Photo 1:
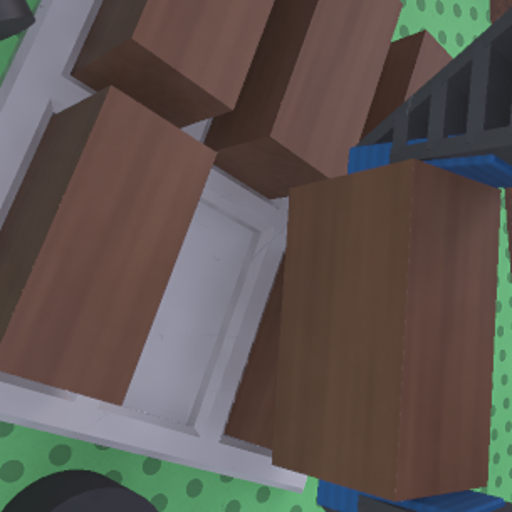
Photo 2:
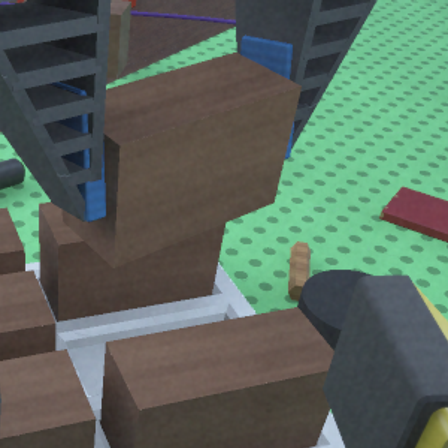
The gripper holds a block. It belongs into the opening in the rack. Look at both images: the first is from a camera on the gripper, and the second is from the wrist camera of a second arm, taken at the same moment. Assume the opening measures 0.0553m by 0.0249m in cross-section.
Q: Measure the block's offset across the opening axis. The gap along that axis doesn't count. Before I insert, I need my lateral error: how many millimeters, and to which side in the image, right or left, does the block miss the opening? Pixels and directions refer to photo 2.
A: 3.0 mm, left
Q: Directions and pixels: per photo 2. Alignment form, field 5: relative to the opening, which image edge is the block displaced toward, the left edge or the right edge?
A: Left edge
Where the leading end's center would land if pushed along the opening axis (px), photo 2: (154,332)
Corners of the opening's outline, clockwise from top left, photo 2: (65,336), (226,307), (261,357), (88,391)
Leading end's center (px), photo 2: (170,211)
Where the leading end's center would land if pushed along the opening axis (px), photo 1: (215,319)
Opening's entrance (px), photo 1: (194,309)
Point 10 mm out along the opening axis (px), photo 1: (215,310)
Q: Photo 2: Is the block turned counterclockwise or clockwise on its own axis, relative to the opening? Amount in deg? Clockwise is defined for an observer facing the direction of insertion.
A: Counterclockwise, 16.3°
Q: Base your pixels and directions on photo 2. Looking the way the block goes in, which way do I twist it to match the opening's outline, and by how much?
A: Clockwise, 16.3°
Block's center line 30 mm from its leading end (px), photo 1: (438,331)
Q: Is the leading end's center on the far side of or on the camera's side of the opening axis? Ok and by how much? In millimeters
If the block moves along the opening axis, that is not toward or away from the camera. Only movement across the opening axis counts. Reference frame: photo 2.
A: Far side, 6.1 mm
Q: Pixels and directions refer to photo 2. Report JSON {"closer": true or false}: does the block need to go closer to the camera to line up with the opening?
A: {"closer": true}
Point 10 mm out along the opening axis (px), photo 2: (165,321)
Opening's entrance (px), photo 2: (162,346)
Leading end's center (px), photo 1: (327,328)
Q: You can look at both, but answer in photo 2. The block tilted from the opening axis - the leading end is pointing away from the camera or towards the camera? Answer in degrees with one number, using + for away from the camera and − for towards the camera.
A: 2.5
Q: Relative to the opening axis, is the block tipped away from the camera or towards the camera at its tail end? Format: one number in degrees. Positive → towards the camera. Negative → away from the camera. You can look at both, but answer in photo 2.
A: 2.5
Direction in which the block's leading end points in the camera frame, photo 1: [-0.67, 0.00, 0.74]
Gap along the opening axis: 43.5 mm
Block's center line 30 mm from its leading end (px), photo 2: (182,106)
